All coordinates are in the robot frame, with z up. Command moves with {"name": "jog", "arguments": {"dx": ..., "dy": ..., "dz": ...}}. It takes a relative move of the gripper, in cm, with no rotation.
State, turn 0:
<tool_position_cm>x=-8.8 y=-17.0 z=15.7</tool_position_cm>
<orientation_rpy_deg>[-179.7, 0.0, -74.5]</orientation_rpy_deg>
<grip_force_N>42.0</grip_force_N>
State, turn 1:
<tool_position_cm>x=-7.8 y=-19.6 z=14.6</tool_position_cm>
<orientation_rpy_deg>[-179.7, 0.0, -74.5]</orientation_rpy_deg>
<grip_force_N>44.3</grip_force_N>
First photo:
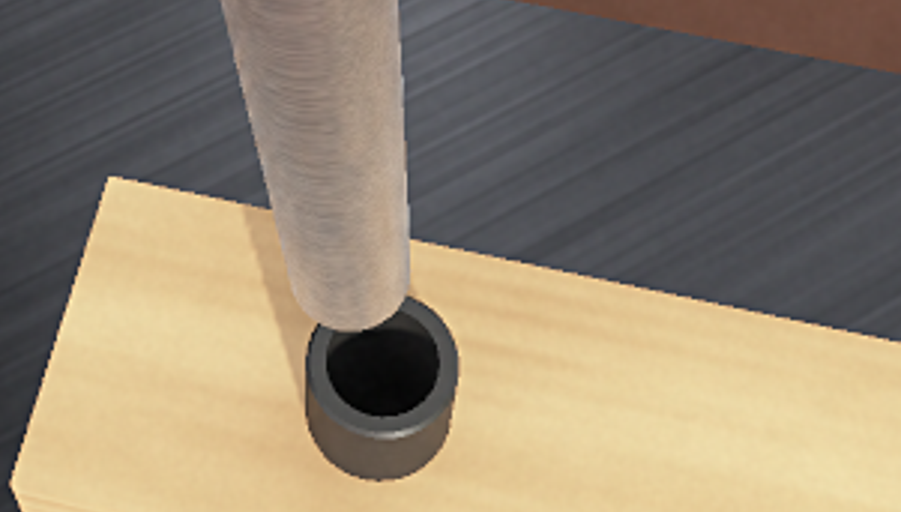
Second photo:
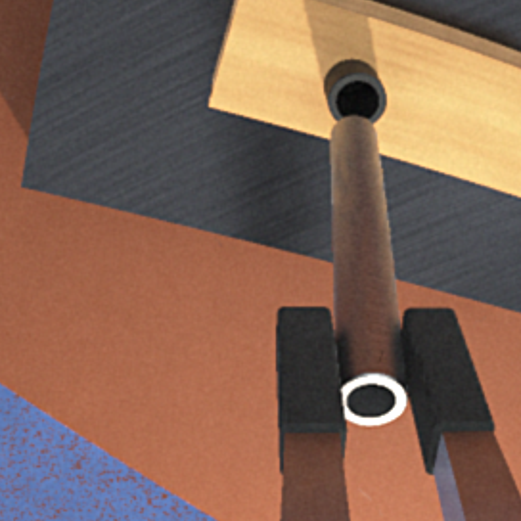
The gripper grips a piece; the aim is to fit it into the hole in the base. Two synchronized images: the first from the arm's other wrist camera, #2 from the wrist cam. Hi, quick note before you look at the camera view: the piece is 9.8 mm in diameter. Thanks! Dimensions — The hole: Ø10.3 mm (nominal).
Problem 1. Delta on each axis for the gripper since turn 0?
x=1.0 y=-2.6 z=-1.1

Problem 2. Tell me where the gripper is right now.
x=-7.8 y=-19.6 z=14.6
